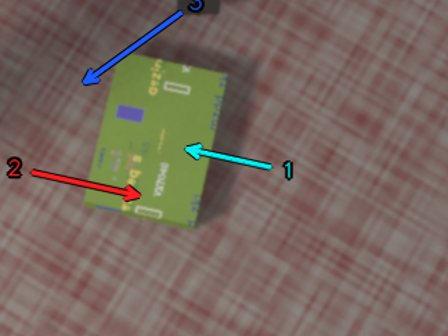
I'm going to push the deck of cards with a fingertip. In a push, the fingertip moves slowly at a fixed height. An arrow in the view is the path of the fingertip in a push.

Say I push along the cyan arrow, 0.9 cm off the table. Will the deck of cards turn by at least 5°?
No
